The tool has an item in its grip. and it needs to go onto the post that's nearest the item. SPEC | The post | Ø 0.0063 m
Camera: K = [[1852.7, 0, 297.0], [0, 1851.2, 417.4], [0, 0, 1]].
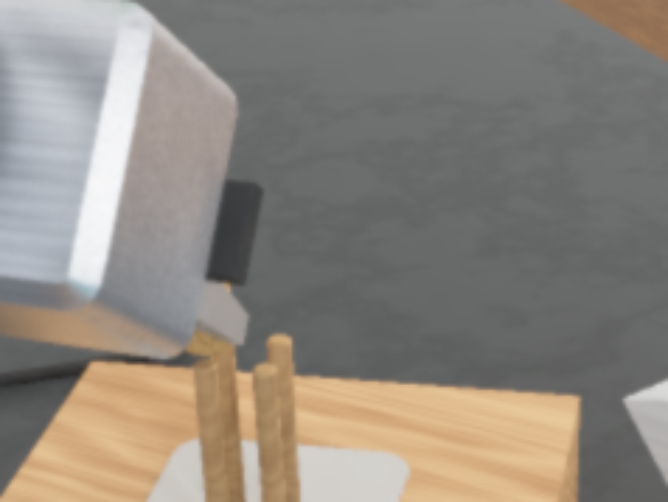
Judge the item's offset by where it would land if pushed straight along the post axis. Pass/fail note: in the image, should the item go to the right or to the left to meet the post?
To the left
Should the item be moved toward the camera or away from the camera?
toward the camera
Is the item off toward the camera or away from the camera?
away from the camera
